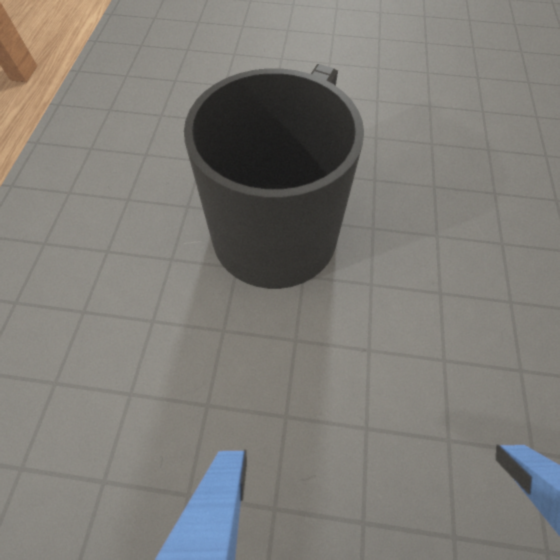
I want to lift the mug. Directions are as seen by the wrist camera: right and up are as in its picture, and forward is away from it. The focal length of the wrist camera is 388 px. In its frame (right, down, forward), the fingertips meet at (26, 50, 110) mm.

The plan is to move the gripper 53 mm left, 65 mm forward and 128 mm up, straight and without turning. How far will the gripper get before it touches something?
About 105 mm
